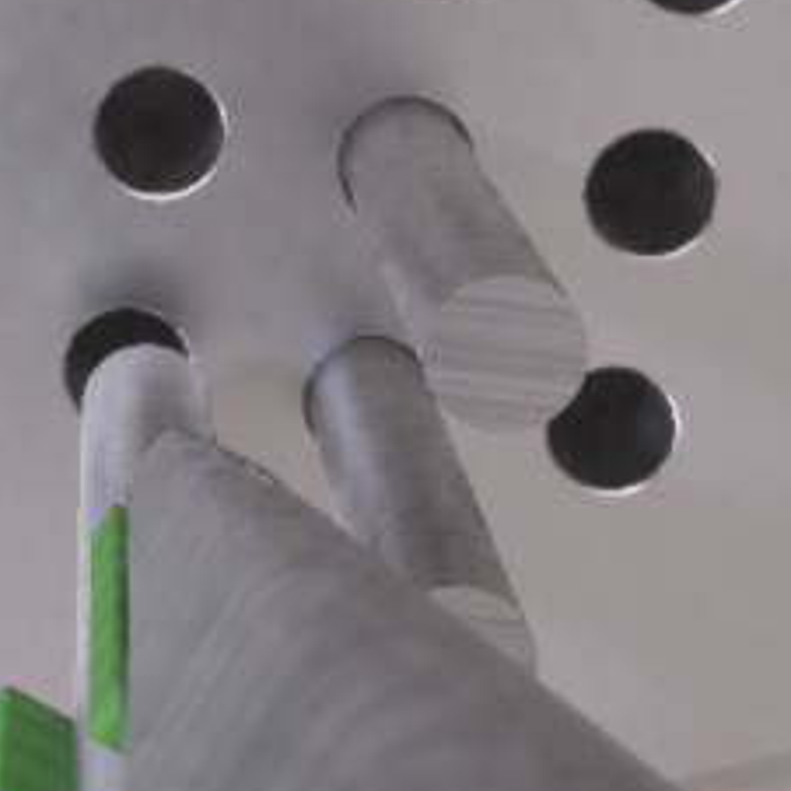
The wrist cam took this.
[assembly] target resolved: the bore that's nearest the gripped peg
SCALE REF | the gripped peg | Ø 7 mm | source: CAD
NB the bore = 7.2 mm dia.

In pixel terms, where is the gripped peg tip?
(146, 406)
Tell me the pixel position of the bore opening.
(127, 371)
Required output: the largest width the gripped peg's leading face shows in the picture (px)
129 px
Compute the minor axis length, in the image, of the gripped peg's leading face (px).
122 px
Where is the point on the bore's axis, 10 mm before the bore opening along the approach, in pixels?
(129, 428)
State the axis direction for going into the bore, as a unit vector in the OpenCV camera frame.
[0.01, -0.17, 0.99]
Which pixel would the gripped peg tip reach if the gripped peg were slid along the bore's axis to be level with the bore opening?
(144, 365)
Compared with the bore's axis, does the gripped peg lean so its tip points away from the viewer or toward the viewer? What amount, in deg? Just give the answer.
0°
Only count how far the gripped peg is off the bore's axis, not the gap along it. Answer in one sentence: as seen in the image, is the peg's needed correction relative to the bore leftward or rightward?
Its needed correction is leftward.
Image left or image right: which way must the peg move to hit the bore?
Image left
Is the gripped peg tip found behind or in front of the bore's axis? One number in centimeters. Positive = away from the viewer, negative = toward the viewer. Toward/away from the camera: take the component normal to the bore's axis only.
0.0
